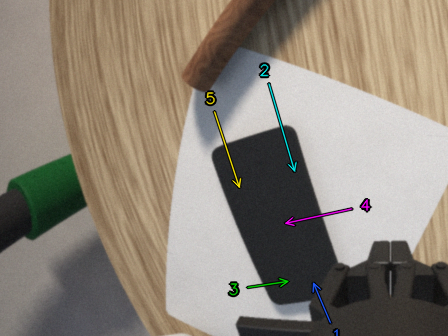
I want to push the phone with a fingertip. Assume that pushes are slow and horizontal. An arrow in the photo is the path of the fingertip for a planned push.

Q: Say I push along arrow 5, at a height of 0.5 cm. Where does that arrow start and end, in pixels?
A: From [214, 111] to [239, 187]

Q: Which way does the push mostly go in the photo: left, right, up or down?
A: down

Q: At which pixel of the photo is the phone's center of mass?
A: [279, 224]

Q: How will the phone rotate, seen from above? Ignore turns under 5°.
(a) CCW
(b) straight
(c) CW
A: a
